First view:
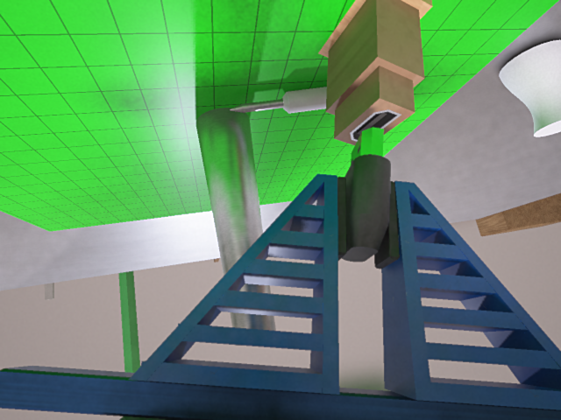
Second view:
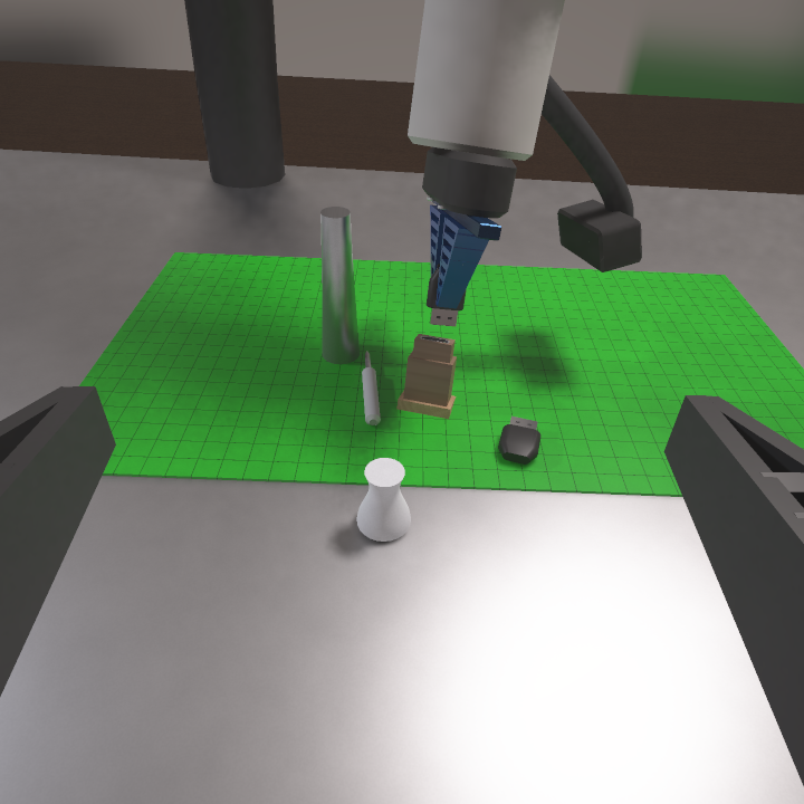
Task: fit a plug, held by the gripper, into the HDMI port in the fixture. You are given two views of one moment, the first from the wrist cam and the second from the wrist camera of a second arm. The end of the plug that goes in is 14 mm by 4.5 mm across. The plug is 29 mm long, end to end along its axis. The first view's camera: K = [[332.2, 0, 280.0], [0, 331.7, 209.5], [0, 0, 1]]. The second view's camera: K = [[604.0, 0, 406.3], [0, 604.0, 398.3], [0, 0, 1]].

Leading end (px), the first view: (365, 143)
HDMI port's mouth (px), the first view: (371, 126)
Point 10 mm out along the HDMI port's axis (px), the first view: (371, 159)
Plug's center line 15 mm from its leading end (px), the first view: (362, 196)
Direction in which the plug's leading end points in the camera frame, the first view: [0.14, -0.92, 0.36]
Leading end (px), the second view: (442, 324)
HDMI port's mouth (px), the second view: (435, 339)
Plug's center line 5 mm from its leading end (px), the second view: (443, 315)
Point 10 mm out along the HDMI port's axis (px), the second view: (437, 321)
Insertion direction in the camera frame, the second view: [-0.10, 0.91, 0.39]
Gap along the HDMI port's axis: 8 mm
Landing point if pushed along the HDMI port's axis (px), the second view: (440, 338)
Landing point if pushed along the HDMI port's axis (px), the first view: (365, 117)
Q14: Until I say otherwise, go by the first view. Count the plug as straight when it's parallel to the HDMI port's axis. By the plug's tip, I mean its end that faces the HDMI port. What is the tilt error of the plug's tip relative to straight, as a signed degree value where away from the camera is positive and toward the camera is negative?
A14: +2°
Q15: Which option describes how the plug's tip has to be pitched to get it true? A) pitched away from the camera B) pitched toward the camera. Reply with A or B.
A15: B
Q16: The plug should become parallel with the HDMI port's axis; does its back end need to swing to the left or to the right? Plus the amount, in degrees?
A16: 3° right
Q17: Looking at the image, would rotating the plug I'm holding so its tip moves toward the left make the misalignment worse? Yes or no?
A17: No
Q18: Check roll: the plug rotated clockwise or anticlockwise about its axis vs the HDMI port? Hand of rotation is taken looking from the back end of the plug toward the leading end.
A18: Anticlockwise
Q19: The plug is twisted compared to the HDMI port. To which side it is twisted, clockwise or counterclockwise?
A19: Counterclockwise
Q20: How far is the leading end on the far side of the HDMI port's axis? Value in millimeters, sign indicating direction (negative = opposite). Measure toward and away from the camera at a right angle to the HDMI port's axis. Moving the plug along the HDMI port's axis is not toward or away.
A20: -4
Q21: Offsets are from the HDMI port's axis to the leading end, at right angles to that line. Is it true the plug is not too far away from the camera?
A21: Yes
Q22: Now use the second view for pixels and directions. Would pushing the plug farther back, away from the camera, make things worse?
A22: Yes
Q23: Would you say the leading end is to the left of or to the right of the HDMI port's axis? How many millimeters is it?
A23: 3 mm right
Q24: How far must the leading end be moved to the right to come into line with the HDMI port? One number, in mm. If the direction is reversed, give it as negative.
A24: -3
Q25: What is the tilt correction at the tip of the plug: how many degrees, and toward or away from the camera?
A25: 4° away from the camera
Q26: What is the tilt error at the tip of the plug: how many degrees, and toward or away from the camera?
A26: 4° toward the camera
